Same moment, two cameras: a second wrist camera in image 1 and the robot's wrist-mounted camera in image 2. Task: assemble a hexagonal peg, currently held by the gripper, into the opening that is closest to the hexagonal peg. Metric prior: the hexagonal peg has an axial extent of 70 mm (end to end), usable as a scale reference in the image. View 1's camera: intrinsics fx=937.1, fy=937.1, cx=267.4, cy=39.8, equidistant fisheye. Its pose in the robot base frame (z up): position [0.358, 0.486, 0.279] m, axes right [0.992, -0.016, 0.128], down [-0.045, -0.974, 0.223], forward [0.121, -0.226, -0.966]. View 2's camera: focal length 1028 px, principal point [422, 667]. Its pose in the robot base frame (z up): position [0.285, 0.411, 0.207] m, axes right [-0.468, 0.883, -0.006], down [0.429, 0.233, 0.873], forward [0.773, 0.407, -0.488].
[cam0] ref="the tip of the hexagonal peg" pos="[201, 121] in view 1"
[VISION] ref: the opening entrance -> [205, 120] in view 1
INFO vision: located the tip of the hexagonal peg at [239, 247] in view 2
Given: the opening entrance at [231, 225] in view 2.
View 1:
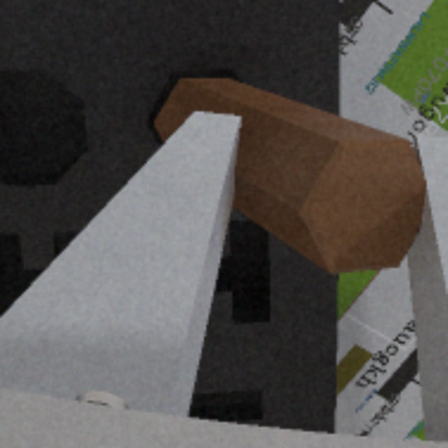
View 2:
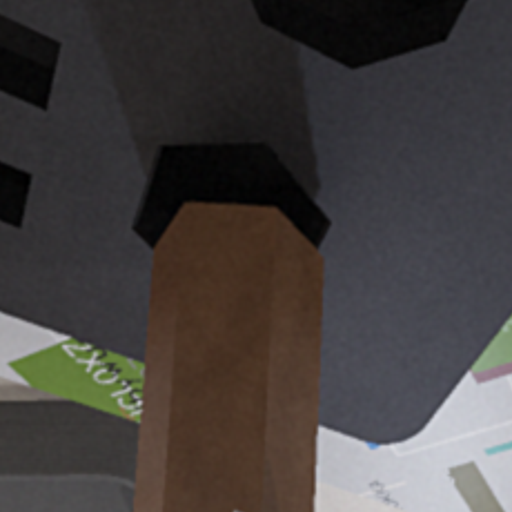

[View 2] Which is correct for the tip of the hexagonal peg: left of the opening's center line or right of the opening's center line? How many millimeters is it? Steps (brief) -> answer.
Leading end at [239, 247], opening at [231, 225]
Gap along the axis ≈ 4.2 mm
Pushed straight in, it lands at [243, 223]
Its miss has a component of 11.4 px right
Scale that way ≈ 8.66 px/mm
Offset = 11.4 / 8.66 = 1.3 mm
Answer: 1.3 mm right
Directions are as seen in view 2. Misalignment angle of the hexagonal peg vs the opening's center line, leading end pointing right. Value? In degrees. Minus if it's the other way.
-4
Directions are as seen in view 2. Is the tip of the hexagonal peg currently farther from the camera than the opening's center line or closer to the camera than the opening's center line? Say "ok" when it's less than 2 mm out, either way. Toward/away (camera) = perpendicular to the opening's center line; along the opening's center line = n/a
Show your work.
View 2: leading end at [239, 247], opening at [231, 225]
View 1: leading end at [201, 121], opening at [205, 120]
Let g be the gap along the axis, d the offset away from view 2's camera, and s the offset to the right in view 2
s ≈ 1.3 mm
In view 2 it looks 2.1 mm out along the axis: 0.62 g + 0.78 d - 0.01 s = 2.1
In view 1 it looks -0.7 mm across the axis (right is positive): 1.0 d - 0.05 s = -0.7
Solving: g = 4.2 mm, d = -0.6 mm
Answer: ok
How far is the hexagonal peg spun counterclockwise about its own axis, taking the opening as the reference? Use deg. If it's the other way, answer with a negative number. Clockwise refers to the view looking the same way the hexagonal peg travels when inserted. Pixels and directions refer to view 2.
-6
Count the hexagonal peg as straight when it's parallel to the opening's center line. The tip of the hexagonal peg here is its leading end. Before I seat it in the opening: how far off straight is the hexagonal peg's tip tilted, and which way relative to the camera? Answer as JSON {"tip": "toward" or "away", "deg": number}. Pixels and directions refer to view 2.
{"tip": "toward", "deg": 16}
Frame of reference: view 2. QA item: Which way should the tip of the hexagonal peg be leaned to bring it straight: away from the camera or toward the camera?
The tip should be leaned 16° away from the camera.
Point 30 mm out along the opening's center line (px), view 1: [216, 174]
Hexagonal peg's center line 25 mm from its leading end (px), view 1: [247, 145]
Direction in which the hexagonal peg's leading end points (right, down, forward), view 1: [-0.37, -0.08, 0.92]
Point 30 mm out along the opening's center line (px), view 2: [203, 414]
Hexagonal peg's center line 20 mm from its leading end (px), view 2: [230, 404]
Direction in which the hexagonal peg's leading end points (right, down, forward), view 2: [0.01, -0.98, 0.22]
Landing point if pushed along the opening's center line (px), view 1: [200, 115]
